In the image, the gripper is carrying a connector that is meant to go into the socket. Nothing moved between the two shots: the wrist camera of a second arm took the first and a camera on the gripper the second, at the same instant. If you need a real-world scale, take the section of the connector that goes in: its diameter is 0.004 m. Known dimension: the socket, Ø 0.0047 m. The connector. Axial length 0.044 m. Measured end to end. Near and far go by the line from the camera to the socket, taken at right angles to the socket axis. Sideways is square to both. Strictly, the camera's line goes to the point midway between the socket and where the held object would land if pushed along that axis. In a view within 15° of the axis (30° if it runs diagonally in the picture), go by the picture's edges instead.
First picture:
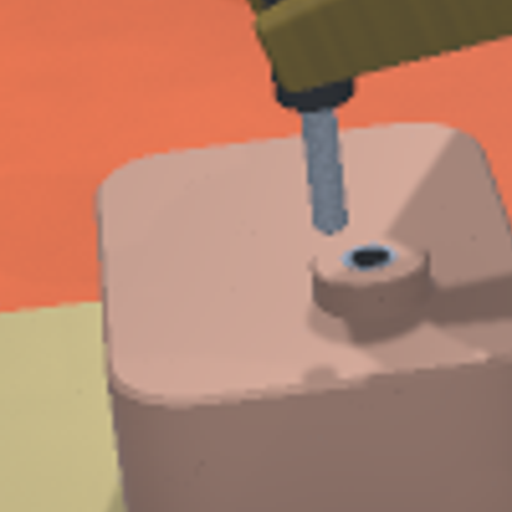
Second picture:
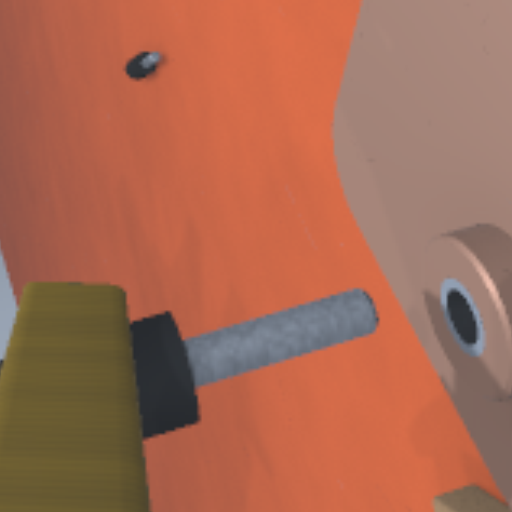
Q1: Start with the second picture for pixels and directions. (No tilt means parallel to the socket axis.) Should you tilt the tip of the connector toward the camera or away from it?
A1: away
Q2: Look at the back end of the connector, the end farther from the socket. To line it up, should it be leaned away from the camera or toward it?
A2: Toward it
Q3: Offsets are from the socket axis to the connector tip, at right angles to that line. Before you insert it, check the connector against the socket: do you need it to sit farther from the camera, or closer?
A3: Closer
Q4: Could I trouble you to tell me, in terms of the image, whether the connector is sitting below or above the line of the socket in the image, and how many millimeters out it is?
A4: Above, 2.7 mm
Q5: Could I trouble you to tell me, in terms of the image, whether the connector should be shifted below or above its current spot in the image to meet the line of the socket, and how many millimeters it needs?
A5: Below, 2.7 mm
